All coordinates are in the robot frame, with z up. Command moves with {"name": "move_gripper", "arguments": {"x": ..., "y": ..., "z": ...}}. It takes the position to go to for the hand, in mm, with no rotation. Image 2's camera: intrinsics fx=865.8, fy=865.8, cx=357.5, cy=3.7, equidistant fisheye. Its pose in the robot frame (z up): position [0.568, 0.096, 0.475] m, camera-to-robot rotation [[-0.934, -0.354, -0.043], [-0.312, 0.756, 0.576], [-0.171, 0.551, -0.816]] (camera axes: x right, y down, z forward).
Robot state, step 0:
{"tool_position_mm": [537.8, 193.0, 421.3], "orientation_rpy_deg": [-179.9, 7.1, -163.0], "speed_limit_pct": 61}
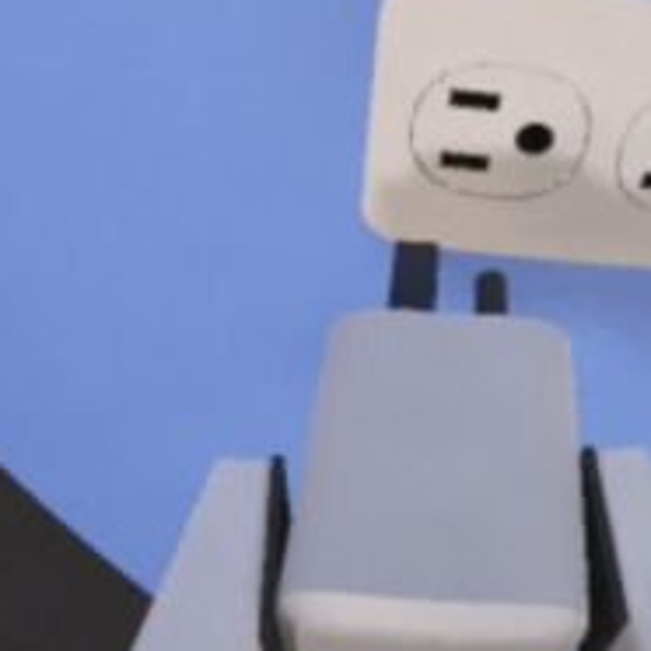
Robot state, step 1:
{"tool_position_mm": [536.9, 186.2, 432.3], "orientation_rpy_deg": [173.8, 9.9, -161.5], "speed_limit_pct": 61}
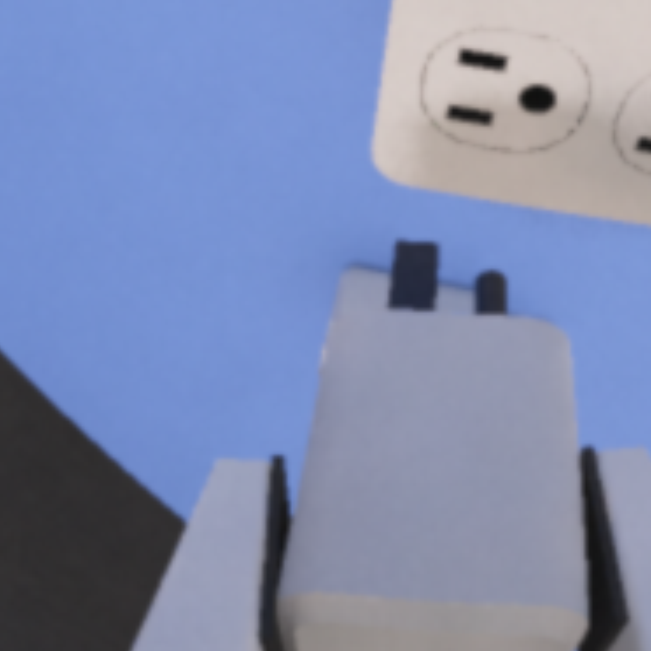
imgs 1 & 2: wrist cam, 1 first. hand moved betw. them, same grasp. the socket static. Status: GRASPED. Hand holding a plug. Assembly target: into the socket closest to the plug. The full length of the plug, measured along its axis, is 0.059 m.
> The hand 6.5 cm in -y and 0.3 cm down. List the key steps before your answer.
Now at [536.9, 186.2, 432.3]
Move by [0.0, -65.0, -3.0]
x: 536.9 + 0.0 = 536.9
y: 186.2 - 65.0 = 121.2
z: 432.3 - 3.0 = 429.3
Final answer: {"name": "move_gripper", "arguments": {"x": 536.9, "y": 121.2, "z": 429.3}}
